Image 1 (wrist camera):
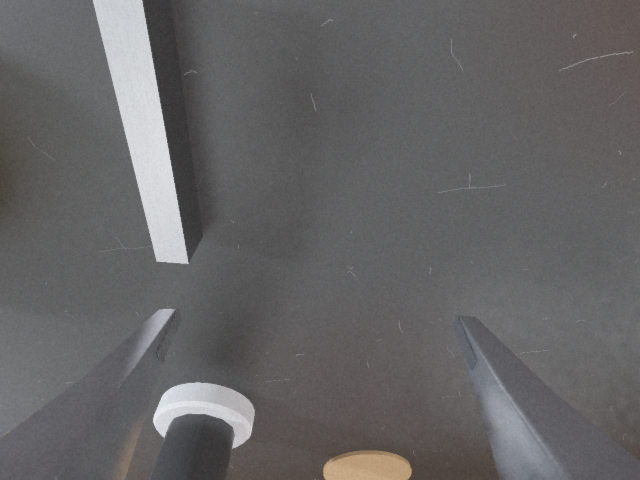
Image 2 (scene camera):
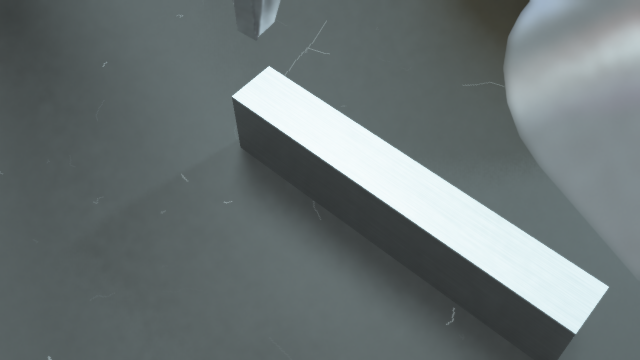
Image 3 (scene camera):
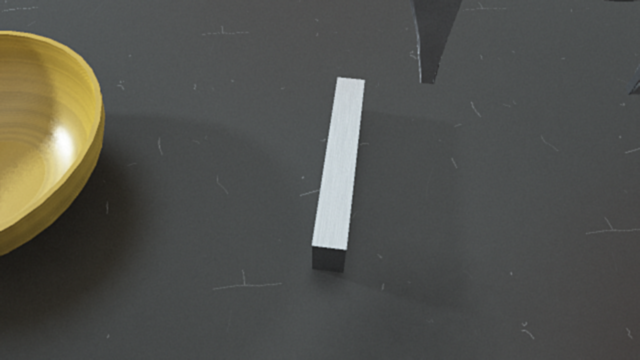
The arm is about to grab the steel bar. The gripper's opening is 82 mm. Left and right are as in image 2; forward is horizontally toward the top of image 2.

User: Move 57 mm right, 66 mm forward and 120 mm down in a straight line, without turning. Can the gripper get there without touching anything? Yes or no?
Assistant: No
